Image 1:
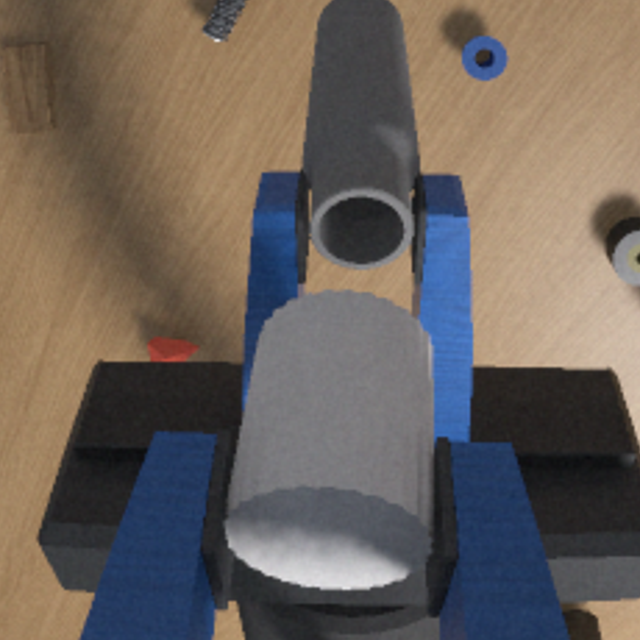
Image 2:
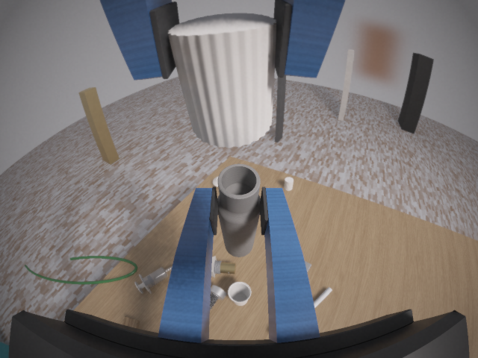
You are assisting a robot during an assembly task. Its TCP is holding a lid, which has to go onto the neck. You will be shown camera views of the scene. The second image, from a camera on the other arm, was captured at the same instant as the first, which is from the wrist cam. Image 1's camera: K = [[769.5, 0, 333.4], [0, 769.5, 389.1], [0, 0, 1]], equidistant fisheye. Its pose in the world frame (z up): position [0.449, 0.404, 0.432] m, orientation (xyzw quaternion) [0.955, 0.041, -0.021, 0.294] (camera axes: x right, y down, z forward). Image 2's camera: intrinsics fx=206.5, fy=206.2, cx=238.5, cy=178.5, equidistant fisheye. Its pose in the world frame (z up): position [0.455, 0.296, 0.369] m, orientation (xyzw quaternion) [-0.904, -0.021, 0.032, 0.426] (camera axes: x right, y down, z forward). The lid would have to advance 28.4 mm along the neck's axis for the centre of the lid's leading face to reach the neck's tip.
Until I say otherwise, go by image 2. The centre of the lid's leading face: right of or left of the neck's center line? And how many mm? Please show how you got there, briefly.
Leading end at (231, 119), neck at (239, 179)
Gap along the axis ≈ 28.4 mm
Pushed straight on, it lands at (233, 176)
Its miss has a component of 5.4 px left
Scale that way ≈ 2.56 px/mm
Offset = 5.4 / 2.56 = 2.1 mm
So: Left, 2.1 mm

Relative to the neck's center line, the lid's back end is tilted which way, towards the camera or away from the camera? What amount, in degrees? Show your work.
If it were straight, the lid would be seen about 52° from end-on
It's seen about 52° from end-on
Its back end leans 52 - 52 = 0°
So: 0 degrees

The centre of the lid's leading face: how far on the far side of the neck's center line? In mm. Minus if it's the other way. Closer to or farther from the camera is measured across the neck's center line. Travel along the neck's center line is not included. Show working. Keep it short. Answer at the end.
Image 2: leading end at (231, 119), neck at (239, 179)
Image 1: leading end at (345, 354), neck at (361, 231)
Let g be the gap along the axis, d the offset away from image 2's camera, and s the offset to the right in image 2
s ≈ -2.1 mm
In image 2 it looks 17.5 mm out along the axis: 0.57 g + 0.82 d + 0.02 s = 17.5
In image 1 it looks 16.1 mm out along the axis: 0.61 g - 0.79 d = 16.1
Solving: g = 28.5 mm, d = 1.6 mm
So: 1.6

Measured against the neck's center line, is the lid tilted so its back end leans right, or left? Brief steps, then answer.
Leading end at (231, 119)
20 mm back along its center line: (224, 54)
If it were straight, that would be at (229, 54)
The difference has a component of 4.7 px left
At about 4.34 px/mm, that's 4.7 / 4.34 = 1.1 mm
Its back end leans asin(1.1 / 20) = 3° that way, so its leading end points right
So: Left

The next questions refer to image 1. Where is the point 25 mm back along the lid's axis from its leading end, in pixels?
(329, 518)

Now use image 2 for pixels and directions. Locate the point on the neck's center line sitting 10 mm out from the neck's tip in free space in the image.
(239, 163)

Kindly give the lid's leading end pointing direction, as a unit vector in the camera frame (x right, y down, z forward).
[0.05, 0.57, 0.82]

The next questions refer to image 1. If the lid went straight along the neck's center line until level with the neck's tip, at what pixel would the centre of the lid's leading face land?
(347, 223)
